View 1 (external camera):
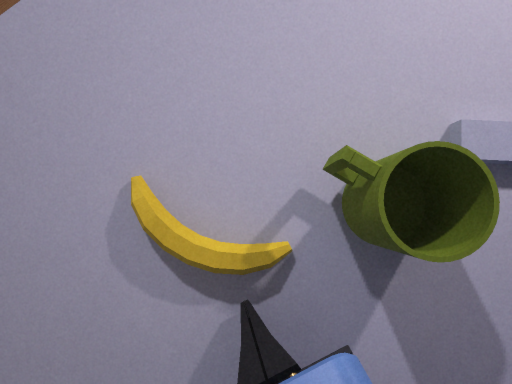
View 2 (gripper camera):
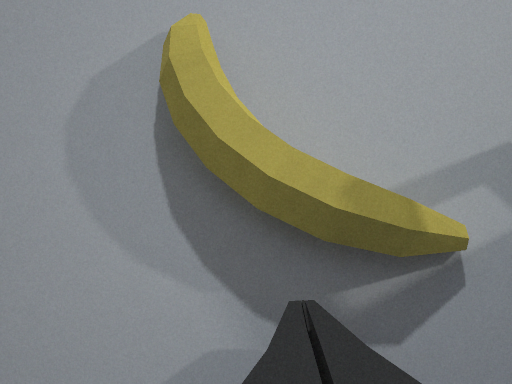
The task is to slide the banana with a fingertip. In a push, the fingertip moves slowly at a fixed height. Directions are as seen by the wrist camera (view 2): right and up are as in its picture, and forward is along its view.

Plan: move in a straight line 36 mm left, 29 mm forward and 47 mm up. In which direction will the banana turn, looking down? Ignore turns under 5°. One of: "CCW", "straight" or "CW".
straight
